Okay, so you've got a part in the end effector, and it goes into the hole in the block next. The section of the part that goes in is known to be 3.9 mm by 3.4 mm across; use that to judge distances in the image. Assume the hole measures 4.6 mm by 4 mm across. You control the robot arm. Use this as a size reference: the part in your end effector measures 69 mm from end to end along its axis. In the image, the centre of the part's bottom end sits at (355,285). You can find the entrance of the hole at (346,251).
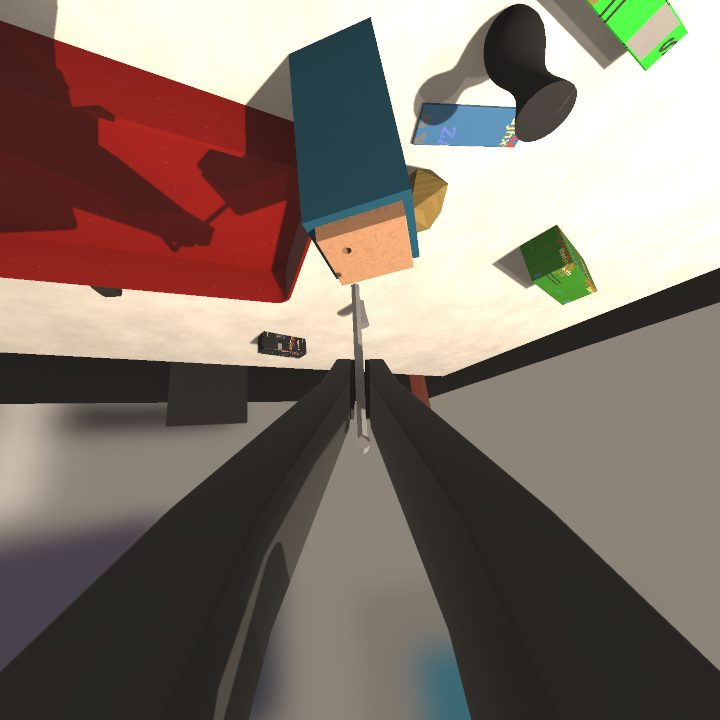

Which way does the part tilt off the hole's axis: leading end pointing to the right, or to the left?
right

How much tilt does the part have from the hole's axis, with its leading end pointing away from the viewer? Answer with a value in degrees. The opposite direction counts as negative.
2

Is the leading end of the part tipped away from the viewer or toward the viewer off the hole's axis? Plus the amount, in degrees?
2 degrees away

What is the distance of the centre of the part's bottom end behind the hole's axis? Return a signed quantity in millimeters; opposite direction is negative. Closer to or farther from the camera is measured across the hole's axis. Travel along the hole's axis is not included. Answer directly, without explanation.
11

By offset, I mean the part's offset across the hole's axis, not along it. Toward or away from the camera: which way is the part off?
Away from the camera

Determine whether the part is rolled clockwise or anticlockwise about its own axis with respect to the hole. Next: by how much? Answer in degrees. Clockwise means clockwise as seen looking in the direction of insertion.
Hard to tell from this view: probably between 41 degrees clockwise and 5 degrees clockwise. A closer look or another angle would help.
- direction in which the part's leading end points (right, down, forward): [-0.05, -0.94, 0.35]
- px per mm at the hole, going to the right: 2.5
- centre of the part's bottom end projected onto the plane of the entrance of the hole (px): (352,266)
